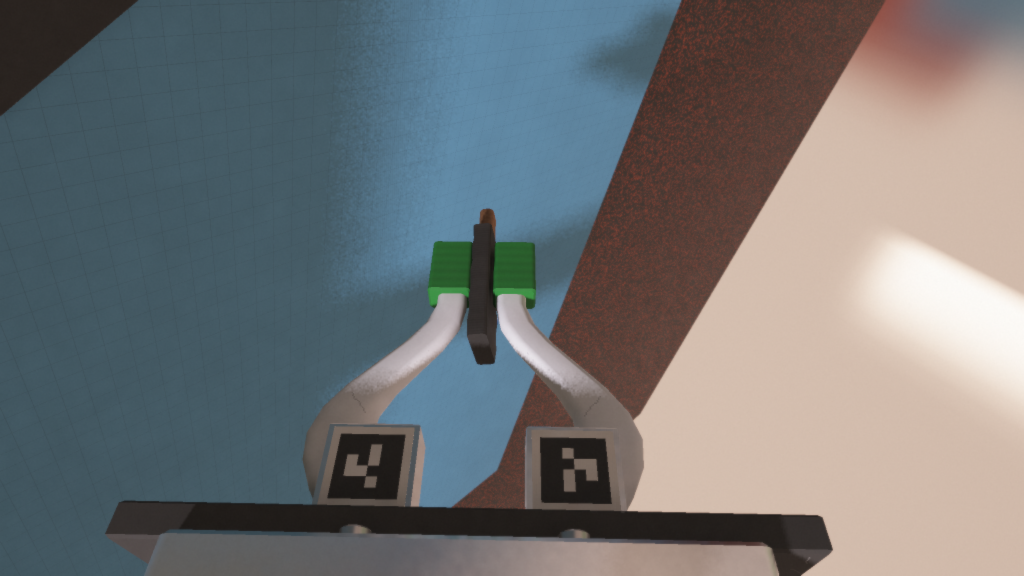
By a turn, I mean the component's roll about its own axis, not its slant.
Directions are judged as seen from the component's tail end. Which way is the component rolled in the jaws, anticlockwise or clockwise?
anticlockwise
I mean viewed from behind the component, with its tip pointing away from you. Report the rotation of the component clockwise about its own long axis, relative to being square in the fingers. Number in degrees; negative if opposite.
-8.3
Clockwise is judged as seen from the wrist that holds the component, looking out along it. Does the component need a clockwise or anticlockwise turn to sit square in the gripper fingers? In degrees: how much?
8.3 degrees clockwise
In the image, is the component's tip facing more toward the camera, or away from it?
away
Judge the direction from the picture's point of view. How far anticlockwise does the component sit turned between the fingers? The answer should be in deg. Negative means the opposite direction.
8.3
